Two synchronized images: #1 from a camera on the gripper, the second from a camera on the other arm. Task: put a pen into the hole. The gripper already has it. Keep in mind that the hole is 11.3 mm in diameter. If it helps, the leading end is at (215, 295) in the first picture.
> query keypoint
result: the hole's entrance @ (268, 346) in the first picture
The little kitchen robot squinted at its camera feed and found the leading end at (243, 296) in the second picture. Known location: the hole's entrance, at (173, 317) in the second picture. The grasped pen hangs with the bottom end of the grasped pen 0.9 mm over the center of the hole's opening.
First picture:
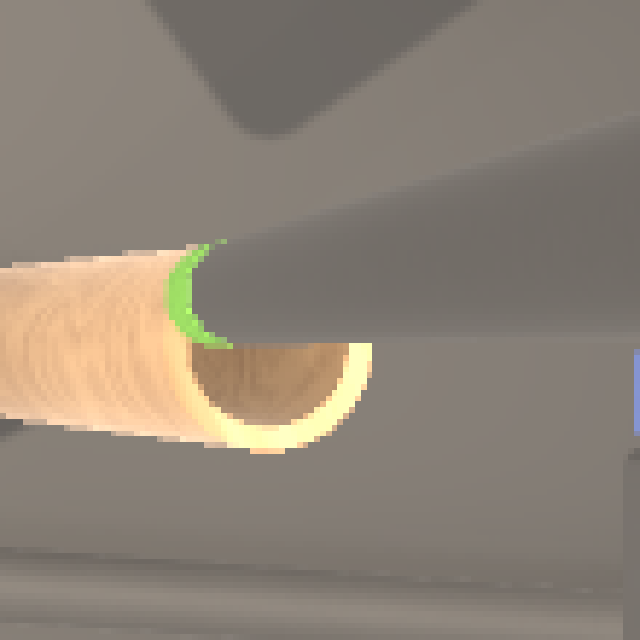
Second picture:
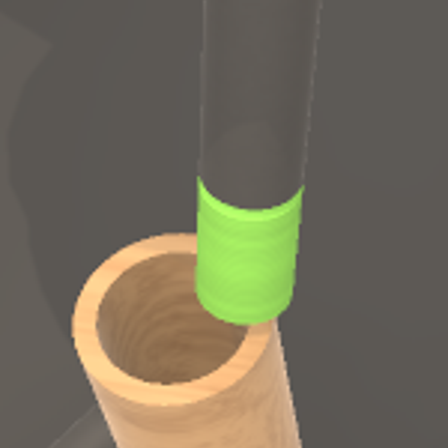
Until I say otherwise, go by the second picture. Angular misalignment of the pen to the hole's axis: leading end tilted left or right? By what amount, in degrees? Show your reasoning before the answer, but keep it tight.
Leading end at (243, 296)
20 mm back along its center line: (256, 90)
If it were straight, that would be at (206, 131)
The difference has a component of 60.0 px right
At about 15.86 px/mm, that's 60.0 / 15.86 = 3.8 mm
Its back end leans asin(3.8 / 20) = 11° that way, so its leading end points left
Final answer: left, 11°

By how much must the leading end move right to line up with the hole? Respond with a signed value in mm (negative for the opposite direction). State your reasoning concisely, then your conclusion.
Leading end at (243, 296), hole at (173, 317)
Gap along the axis ≈ 0.9 mm
Pushed straight in, it lands at (245, 303)
Its miss has a component of 73.0 px right
Scale that way ≈ 13.7 px/mm
Offset = 73.0 / 13.7 = 5.3 mm
Final answer: -5.3

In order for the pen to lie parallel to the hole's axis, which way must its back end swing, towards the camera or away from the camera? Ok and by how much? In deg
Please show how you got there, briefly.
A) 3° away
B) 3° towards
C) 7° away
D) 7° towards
Leading end at (243, 296)
20 mm back along its center line: (256, 90)
If it were straight, that would be at (206, 131)
The difference has a component of 33.3 px away from the camera
At about 12.6 px/mm, that's 33.3 / 12.6 = 2.6 mm
Its back end leans asin(2.6 / 20) = 7° that way, so its leading end points towards the camera
Final answer: D
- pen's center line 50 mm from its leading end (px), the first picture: (372, 270)
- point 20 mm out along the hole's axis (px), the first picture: (403, 348)
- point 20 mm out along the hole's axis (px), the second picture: (124, 155)
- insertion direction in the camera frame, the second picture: [-0.01, 0.48, 0.88]
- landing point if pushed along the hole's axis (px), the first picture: (210, 296)
